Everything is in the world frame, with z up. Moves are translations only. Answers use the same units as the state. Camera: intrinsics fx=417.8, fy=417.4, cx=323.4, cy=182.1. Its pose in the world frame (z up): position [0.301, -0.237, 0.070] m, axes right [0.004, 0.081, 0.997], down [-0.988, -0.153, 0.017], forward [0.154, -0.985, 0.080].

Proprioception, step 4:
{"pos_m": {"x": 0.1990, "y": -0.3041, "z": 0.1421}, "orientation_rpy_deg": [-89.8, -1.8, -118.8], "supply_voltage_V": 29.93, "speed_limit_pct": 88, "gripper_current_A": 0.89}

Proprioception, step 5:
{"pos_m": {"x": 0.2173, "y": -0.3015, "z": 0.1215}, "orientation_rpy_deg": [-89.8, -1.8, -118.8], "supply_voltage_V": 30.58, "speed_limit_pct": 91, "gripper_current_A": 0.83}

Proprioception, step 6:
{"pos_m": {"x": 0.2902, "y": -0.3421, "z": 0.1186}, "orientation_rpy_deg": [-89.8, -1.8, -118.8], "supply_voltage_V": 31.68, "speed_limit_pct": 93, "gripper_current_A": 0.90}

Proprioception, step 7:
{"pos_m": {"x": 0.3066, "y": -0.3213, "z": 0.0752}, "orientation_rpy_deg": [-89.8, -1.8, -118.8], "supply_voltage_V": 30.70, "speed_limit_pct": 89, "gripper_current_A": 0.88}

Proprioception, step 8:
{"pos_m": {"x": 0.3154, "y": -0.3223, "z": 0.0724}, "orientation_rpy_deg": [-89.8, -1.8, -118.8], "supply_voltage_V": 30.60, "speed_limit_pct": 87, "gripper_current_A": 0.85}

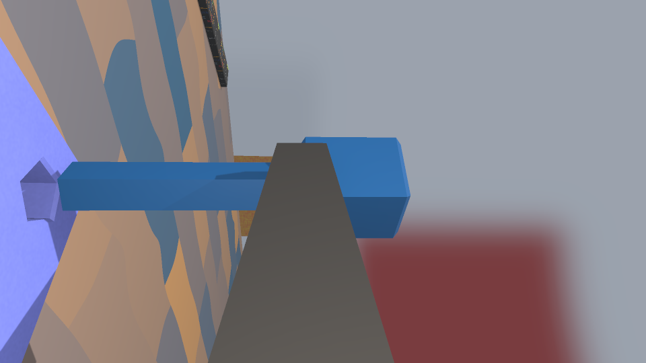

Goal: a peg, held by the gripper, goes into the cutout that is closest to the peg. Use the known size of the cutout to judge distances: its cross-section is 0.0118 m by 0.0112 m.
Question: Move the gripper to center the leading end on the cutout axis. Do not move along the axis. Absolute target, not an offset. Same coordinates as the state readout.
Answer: {"x": 0.3139, "y": -0.3186, "z": 0.0724}
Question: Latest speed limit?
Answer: 87%
